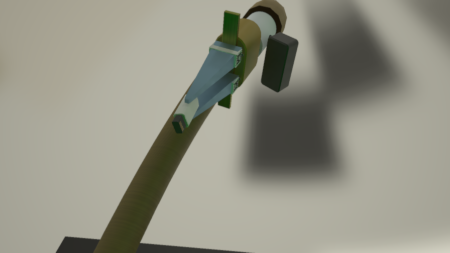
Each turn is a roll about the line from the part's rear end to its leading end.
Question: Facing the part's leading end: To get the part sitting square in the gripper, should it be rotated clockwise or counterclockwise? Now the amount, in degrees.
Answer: Clockwise, 18.0°

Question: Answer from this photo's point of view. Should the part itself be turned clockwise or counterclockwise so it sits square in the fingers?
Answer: Clockwise

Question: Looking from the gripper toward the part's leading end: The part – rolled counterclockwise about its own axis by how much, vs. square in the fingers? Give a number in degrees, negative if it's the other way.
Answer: -18.0

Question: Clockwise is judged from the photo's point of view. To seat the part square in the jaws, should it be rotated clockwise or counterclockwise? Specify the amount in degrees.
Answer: Clockwise, 18.0°
